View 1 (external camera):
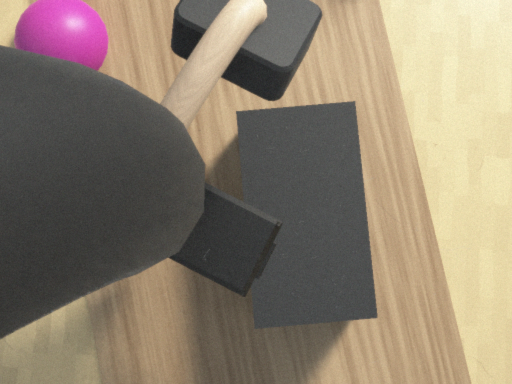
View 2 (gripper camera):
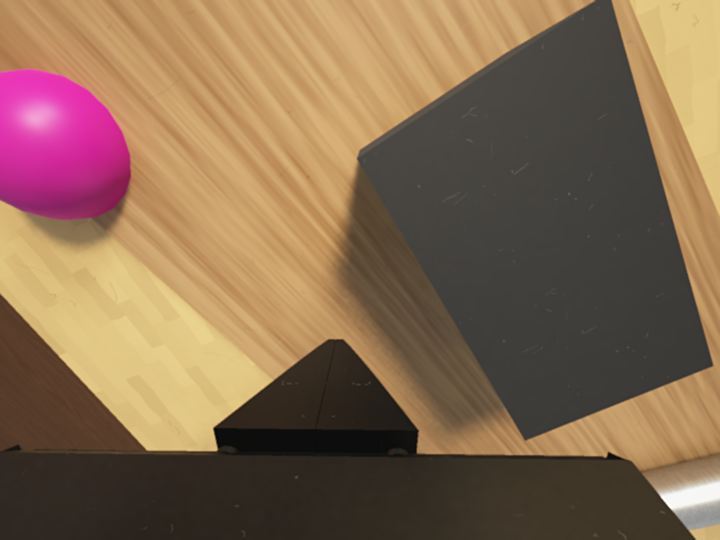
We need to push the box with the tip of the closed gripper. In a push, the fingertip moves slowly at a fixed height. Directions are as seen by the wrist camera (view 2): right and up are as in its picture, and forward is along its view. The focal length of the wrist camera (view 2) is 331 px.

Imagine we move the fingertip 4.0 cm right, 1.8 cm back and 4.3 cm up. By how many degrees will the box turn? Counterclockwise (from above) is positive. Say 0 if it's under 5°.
-17
